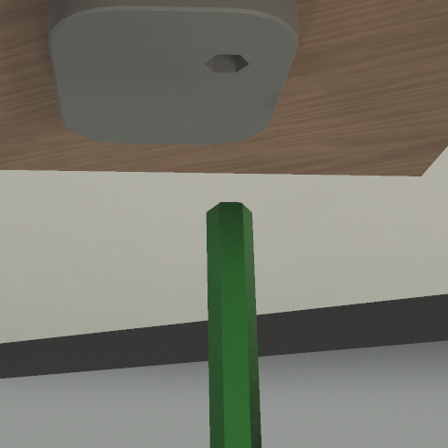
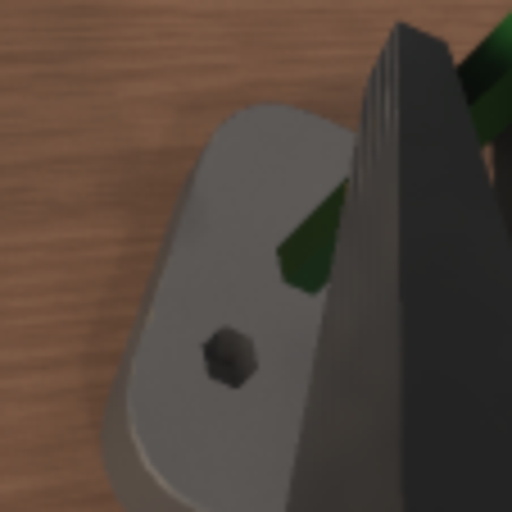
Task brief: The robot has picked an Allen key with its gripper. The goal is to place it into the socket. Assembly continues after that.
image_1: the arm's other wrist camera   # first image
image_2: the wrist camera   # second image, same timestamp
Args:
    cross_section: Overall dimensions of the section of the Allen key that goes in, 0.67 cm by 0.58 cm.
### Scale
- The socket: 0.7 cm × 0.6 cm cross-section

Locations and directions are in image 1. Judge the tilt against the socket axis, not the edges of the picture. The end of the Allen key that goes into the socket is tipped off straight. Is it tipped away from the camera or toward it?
away
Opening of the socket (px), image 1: [226, 63]
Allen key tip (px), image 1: [229, 210]
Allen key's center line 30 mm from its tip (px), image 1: [234, 412]
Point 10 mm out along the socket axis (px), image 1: [227, 124]
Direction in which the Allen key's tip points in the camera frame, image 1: [0.01, -0.90, 0.44]
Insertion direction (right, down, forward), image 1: [0.01, -0.96, 0.29]
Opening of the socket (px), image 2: [230, 357]
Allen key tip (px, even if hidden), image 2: [305, 262]
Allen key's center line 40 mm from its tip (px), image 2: [461, 115]
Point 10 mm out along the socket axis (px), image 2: [260, 318]
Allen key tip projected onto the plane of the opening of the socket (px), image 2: [230, 357]
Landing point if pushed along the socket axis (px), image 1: [226, 63]
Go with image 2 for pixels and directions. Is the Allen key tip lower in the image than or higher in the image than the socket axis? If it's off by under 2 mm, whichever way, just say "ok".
ok
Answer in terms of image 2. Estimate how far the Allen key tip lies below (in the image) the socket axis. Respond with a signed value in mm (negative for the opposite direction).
0.1
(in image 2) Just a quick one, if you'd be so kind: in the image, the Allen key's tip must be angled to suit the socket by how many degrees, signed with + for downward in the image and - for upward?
+9°
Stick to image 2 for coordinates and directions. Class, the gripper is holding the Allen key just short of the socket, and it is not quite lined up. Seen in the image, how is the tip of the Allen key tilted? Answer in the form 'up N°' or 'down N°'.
up 9°
